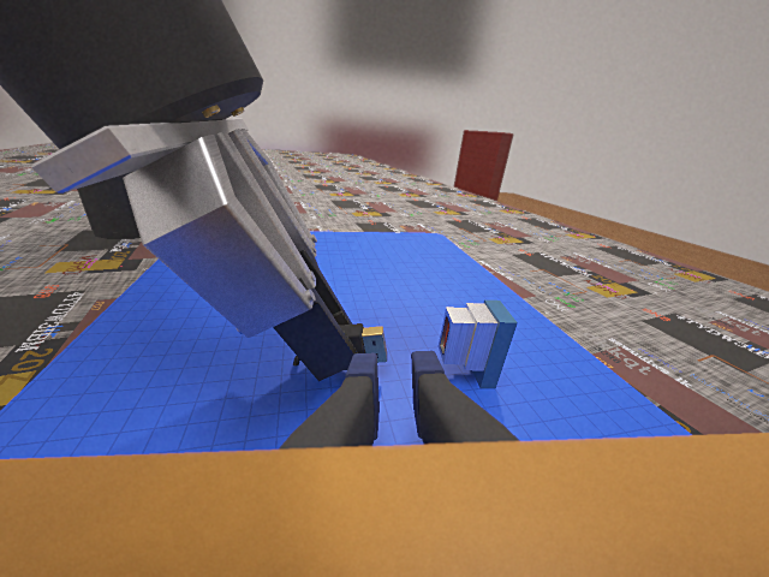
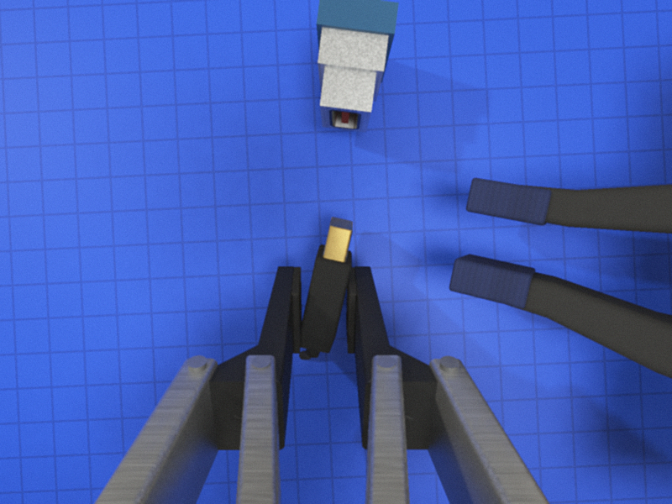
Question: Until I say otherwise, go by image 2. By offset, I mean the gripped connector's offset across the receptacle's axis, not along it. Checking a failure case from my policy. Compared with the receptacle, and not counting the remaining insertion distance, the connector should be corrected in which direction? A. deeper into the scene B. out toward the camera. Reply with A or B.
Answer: B

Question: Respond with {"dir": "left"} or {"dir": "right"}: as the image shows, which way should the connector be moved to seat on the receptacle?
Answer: {"dir": "left"}

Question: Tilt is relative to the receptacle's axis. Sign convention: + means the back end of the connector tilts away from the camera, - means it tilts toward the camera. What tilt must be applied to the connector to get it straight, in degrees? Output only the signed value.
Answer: -13

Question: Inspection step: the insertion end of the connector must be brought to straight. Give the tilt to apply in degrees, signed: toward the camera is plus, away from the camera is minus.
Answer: -13°

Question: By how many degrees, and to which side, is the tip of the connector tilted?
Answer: 5° to the right

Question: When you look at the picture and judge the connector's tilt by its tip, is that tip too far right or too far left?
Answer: The tip is too far right.

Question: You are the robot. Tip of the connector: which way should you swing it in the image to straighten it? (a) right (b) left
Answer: b
